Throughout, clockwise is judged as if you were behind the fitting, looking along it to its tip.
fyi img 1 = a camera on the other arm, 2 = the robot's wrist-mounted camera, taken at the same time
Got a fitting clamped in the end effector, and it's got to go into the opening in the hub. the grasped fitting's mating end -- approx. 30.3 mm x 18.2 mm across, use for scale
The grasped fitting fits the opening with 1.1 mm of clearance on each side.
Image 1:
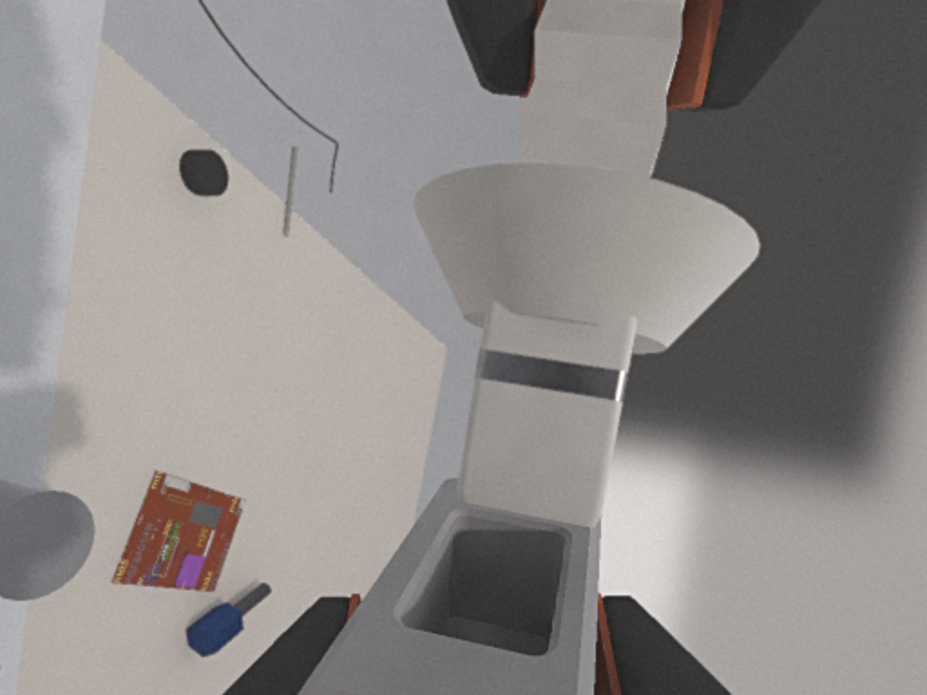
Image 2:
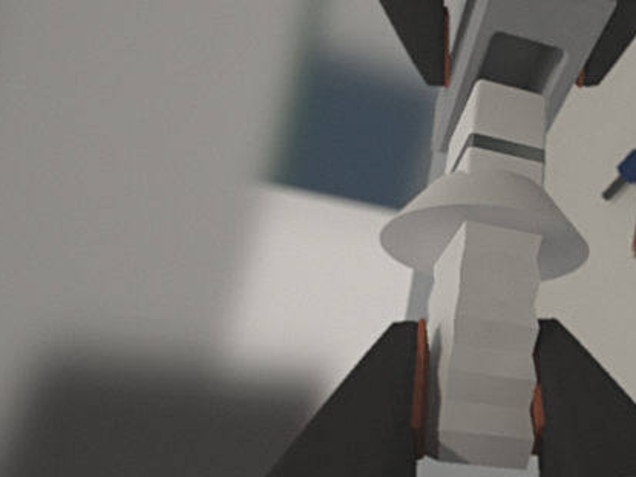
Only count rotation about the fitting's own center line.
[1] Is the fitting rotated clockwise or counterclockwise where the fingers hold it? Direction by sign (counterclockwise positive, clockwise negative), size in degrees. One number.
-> -15
